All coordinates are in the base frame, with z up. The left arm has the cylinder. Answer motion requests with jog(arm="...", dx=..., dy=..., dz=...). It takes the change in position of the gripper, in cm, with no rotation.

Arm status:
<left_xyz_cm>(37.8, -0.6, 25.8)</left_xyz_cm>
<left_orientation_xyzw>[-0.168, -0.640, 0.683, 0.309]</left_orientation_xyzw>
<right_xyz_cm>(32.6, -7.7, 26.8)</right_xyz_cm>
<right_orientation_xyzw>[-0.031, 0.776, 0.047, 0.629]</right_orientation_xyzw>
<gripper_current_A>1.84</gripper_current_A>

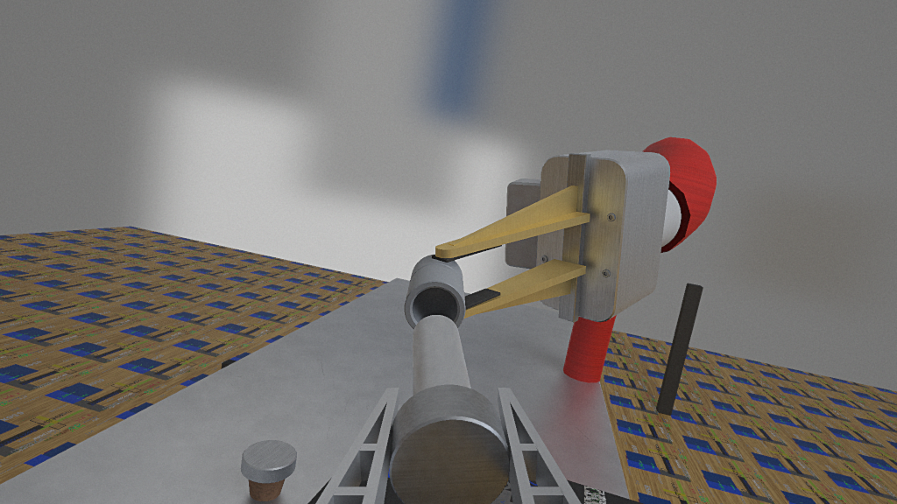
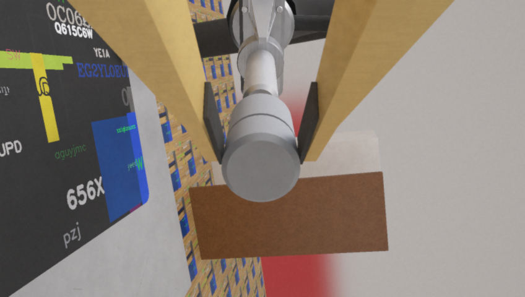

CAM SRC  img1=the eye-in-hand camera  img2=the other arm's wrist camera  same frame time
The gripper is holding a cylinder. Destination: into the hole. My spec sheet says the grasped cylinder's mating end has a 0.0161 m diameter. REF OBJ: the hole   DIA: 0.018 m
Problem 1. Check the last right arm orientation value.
[-0.031, 0.776, 0.047, 0.629]
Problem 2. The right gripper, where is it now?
(32.6, -7.7, 26.8)
